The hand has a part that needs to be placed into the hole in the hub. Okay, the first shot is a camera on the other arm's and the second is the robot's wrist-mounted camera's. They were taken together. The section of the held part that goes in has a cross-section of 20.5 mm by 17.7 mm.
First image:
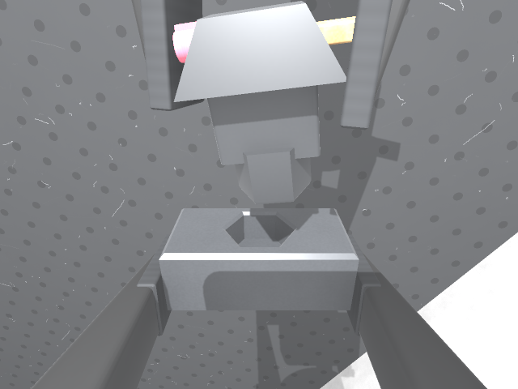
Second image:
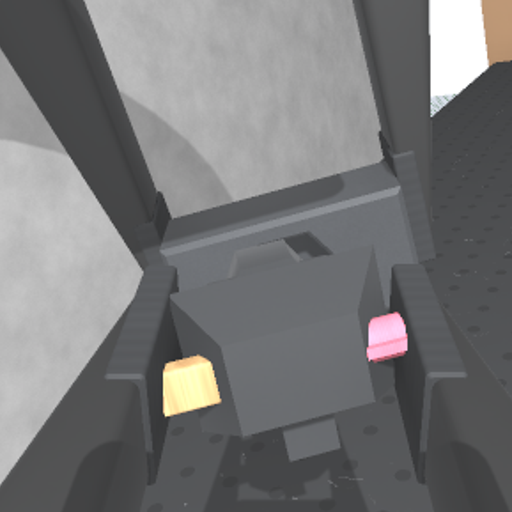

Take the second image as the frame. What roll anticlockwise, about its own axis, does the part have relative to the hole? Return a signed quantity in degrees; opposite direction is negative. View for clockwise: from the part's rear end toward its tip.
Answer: -4
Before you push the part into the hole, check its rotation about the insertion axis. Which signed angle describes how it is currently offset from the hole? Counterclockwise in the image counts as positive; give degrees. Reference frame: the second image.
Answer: -4°
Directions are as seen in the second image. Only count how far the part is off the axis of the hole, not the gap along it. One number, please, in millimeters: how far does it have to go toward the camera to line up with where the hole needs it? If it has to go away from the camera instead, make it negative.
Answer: -10 mm
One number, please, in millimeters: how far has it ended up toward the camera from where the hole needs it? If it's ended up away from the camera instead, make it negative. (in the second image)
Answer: +10 mm
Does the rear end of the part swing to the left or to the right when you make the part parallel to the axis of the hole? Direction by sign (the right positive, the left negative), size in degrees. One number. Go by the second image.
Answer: -6
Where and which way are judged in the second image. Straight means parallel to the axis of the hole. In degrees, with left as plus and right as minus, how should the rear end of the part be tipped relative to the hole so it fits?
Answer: +6°
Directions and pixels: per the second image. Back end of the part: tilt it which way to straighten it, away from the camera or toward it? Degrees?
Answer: Away from the camera, 8°
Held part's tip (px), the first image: x=275, y=186
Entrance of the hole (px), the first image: x=259, y=227
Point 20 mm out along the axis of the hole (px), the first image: x=259, y=173
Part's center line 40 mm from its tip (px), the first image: x=255, y=28
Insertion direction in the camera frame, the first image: [0.00, 0.90, 0.44]
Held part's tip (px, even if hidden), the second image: x=267, y=283
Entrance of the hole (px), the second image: x=295, y=278
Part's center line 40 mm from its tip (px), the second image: x=296, y=364
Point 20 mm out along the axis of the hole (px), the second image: x=300, y=320
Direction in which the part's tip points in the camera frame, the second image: [-0.12, -0.18, 0.98]
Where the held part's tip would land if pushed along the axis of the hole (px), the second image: x=266, y=244
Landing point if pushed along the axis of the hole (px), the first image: x=273, y=246
